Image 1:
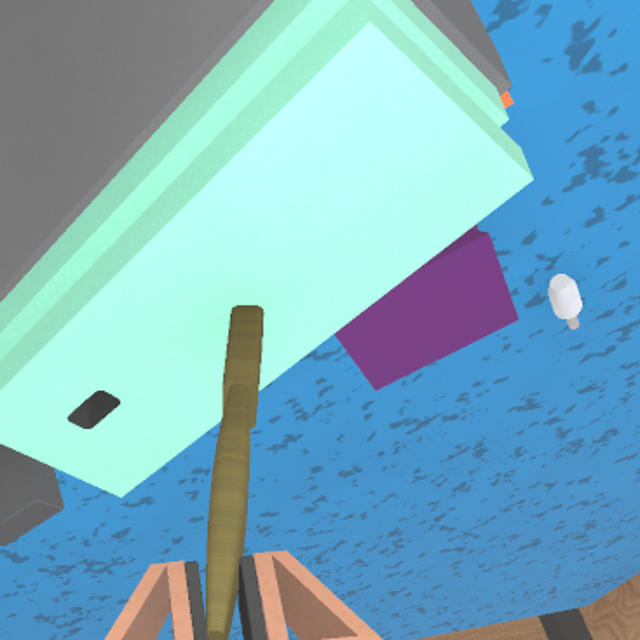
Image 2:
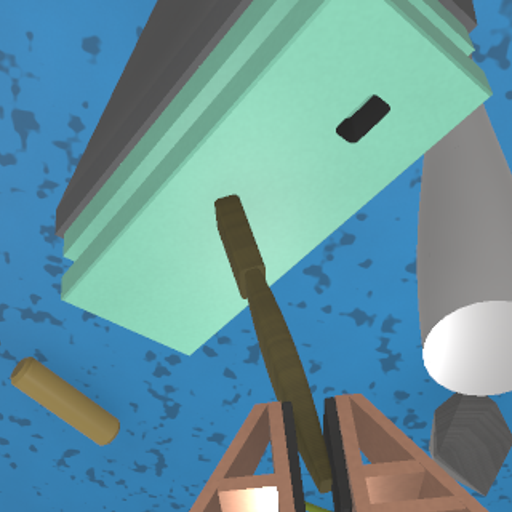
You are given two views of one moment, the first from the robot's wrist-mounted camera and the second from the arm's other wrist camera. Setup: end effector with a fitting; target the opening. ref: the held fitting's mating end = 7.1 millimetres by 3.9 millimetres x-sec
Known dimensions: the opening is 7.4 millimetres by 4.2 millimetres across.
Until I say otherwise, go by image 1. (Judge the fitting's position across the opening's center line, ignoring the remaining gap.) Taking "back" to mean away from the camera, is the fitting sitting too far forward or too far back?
too far forward

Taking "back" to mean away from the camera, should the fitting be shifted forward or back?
back

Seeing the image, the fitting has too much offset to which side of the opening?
The right

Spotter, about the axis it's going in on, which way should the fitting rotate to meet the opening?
Clockwise

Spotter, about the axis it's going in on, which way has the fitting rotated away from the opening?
Counterclockwise

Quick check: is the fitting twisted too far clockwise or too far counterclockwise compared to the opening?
counterclockwise

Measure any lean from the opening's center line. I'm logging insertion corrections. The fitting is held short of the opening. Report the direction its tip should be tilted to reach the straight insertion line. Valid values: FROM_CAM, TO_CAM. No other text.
TO_CAM

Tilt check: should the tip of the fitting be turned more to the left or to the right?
left

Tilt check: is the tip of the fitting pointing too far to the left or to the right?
right

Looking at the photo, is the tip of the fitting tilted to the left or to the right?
To the right.
